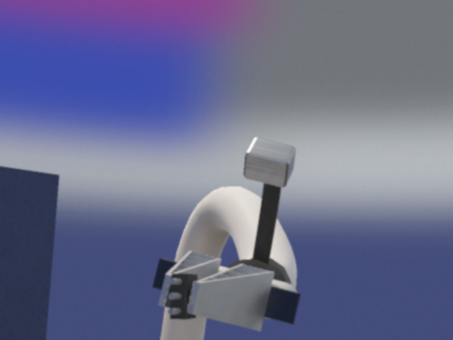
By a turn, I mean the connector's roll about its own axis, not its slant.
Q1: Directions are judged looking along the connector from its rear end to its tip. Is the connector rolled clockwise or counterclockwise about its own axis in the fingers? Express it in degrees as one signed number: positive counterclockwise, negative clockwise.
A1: -13

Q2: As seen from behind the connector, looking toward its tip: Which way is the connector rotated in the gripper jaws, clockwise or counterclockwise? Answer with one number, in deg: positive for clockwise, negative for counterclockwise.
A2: 13
